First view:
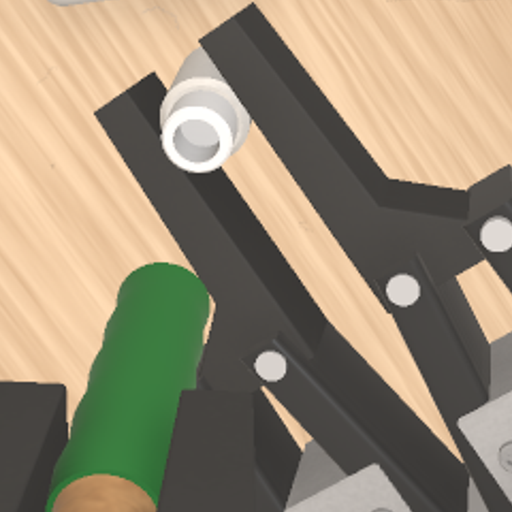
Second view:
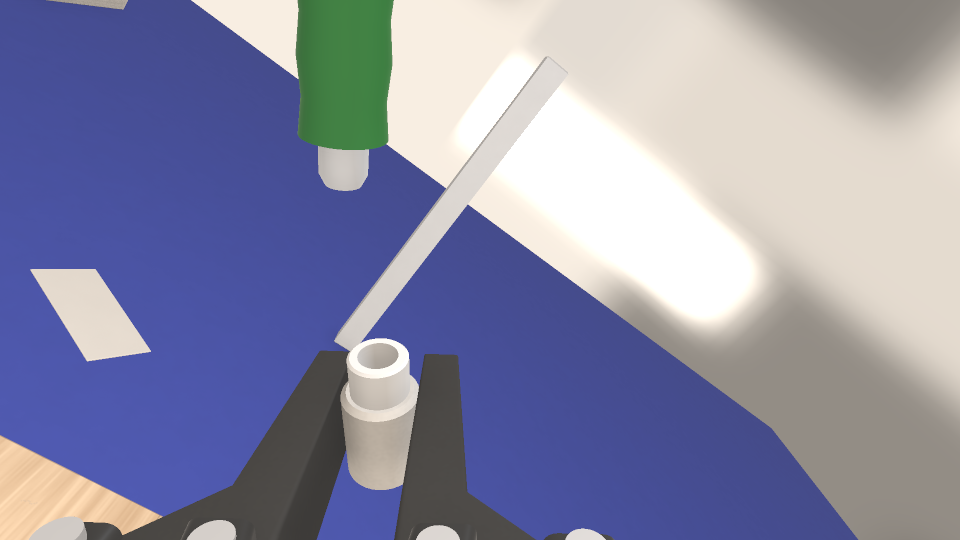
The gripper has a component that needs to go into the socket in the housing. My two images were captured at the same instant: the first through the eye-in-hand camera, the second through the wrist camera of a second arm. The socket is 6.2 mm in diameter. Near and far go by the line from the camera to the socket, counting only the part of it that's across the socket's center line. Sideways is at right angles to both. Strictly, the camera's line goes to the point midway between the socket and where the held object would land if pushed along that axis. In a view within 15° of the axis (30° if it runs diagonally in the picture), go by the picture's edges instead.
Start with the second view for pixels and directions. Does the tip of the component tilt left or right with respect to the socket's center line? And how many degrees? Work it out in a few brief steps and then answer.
Tip at [343, 184]
10 mm back along its center line: [344, 97]
If it were straight, that would be at [335, 97]
The difference has a component of 8.8 px right
At about 9.42 px/mm, that's 8.8 / 9.42 = 0.9 mm
Its back end leans asin(0.9 / 10) = 5° that way, so its tip points left
Answer: 5 deg left

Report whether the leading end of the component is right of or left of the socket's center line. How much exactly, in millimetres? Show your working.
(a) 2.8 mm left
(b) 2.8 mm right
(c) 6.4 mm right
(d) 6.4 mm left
Tip at [343, 184], socket at [377, 355]
Gap along the axis ≈ 29.7 mm
Pushed straight in, it lands at [360, 376]
Its miss has a component of 19.3 px left
Scale that way ≈ 6.85 px/mm
Offset = 19.3 / 6.85 = 2.8 mm
Answer: a

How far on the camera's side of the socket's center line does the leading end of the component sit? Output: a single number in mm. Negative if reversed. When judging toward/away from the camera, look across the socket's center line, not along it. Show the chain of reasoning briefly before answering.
The second view: tip at [343, 184], socket at [377, 355]
The first view: tip at [169, 282], socket at [196, 141]
Let g be the gap along the axis, d the offset away from the second view's camera, and s the offset to the right in the second view
s ≈ -2.8 mm
In the second view it looks 20.4 mm out along the axis: 0.78 g + 0.63 d + 0.01 s = 20.4
In the first view it looks 3.1 mm across the axis (right is positive): -0.94 d + 0.34 s = 3.1
Solving: g = 29.7 mm, d = -4.3 mm
Answer: 4.3
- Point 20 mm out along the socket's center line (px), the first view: [170, 205]
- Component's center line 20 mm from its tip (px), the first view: [145, 370]
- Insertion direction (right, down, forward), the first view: [0.05, -0.44, 0.89]
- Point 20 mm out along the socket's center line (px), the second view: [370, 239]
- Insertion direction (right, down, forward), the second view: [-0.04, 0.86, 0.50]
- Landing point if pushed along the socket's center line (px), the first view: [207, 175]

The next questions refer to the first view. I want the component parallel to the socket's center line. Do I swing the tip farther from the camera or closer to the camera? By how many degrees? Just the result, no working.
5 deg closer

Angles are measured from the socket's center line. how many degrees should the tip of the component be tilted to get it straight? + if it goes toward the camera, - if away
+5°
